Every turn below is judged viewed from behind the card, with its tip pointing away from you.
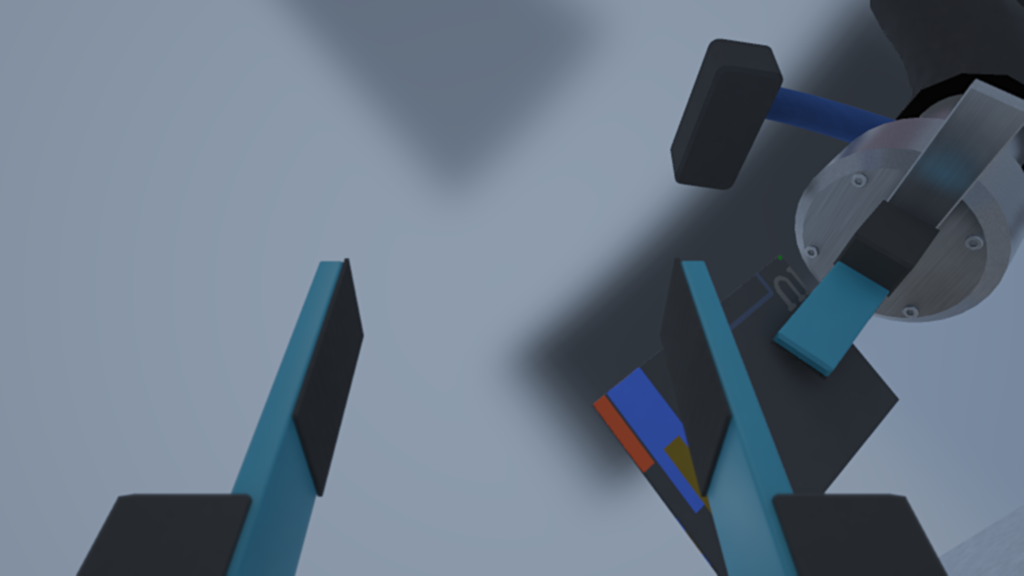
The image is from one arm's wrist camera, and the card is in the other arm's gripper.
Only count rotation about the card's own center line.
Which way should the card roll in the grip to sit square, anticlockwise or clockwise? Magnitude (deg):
Clockwise, 20 degrees
